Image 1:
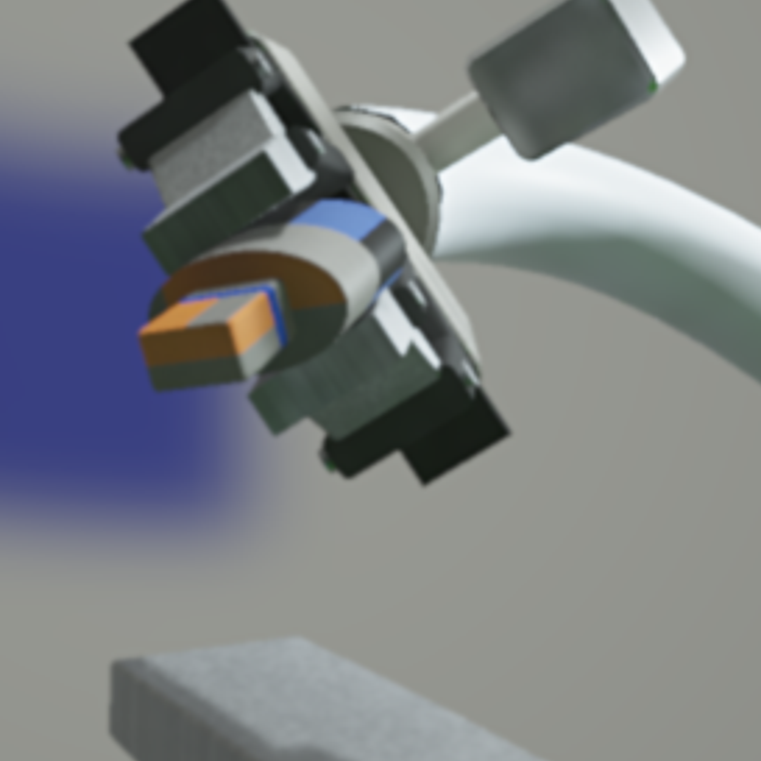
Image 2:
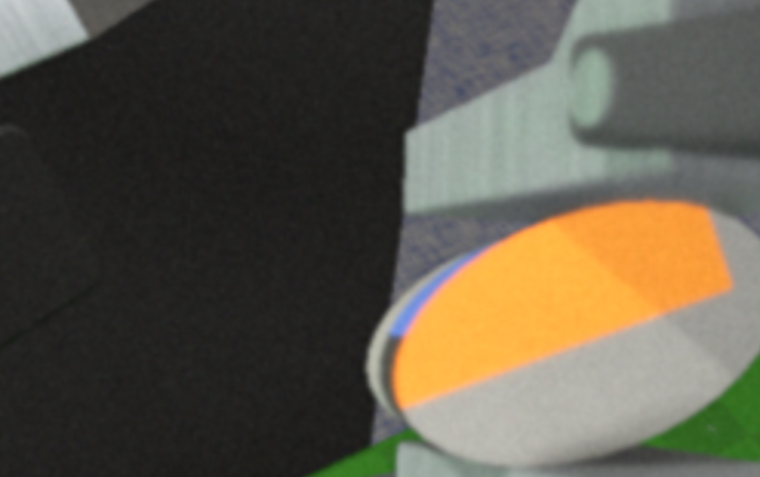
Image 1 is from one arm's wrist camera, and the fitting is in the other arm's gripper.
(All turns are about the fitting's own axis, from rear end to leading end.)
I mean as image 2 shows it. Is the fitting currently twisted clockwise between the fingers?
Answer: No

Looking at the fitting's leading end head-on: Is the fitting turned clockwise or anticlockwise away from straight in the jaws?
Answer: Clockwise

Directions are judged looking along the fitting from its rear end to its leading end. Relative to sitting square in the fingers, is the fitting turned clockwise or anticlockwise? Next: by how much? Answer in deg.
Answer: Anticlockwise, 21°

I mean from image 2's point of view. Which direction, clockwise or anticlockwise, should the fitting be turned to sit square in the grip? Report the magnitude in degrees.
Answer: Clockwise, 21°

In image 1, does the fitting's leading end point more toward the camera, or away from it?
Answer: Toward

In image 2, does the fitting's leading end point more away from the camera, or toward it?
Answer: Away
